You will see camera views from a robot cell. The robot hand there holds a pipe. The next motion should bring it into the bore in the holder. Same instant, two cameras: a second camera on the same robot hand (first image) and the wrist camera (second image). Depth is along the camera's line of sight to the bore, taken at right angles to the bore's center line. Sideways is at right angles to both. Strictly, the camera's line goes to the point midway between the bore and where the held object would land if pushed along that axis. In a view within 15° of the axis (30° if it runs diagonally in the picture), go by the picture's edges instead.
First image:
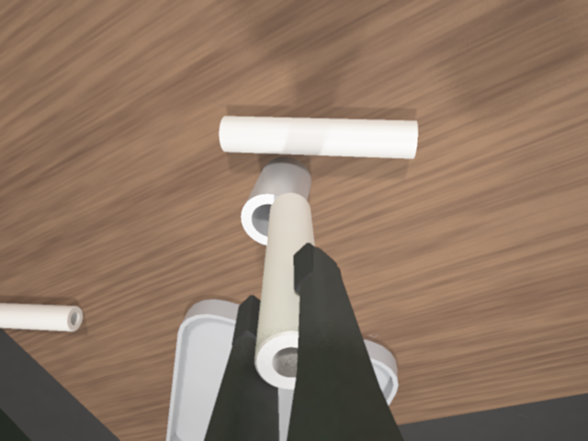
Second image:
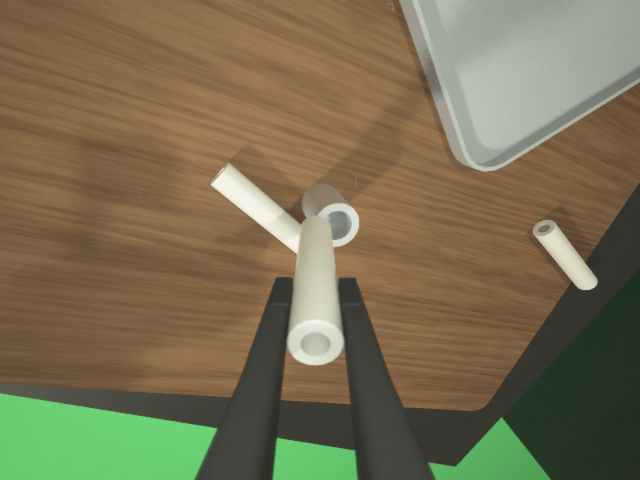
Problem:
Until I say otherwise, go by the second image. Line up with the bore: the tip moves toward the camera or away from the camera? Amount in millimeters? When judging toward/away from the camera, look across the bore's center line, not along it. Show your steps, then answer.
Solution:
The second image: tip at (315, 230), bore at (336, 225)
The first image: tip at (290, 211), bore at (270, 221)
Let g be the gap along the axis, d the offset away from the second image's camera, and s the offset to the right in the second image
s ≈ -10.2 mm
In the second image it looks -4.0 mm out along the axis: 0.46 g + 0.89 d + 0.06 s = -4.0
In the first image it looks 5.8 mm across the axis (right is positive): -0.99 d + 0.1 s = 5.8
Solving: g = 6.0 mm, d = -6.9 mm
Final answer: away, 6.9 mm
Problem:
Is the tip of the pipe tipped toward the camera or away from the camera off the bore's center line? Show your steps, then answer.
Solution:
Tip at (315, 230)
50 mm back along its center line: (315, 283)
If it were straight, that would be at (344, 285)
The difference has a component of 14.6 px toward the camera
At about 2.33 px/mm, that's 14.6 / 2.33 = 6.3 mm
Its rear end leans asin(6.3 / 50) = 7° that way, so its tip points away from the camera
Final answer: away
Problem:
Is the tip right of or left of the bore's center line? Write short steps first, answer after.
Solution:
Tip at (315, 230), bore at (336, 225)
Gap along the axis ≈ 5.8 mm
Pushed straight in, it lands at (313, 225)
Its miss has a component of 20.1 px left
Scale that way ≈ 1.97 px/mm
Offset = 20.1 / 1.97 = 10.2 mm
Final answer: left
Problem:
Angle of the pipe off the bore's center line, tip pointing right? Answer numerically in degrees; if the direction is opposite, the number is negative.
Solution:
10
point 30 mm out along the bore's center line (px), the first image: (253, 266)
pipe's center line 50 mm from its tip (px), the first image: (290, 282)
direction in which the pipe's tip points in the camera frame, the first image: [-0.01, -0.40, 0.92]
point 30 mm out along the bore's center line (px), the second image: (355, 251)
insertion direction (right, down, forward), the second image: [-0.22, -0.42, 0.88]
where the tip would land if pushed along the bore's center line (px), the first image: (292, 204)
